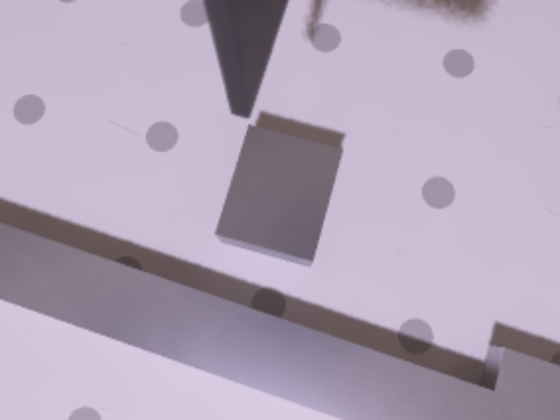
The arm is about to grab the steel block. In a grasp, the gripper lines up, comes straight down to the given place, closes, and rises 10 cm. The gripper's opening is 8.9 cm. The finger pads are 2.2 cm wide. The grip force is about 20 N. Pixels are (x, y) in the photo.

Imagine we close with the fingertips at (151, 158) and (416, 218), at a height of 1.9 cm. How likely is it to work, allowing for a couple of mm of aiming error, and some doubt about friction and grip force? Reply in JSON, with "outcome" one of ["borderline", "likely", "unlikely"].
{"outcome": "borderline"}
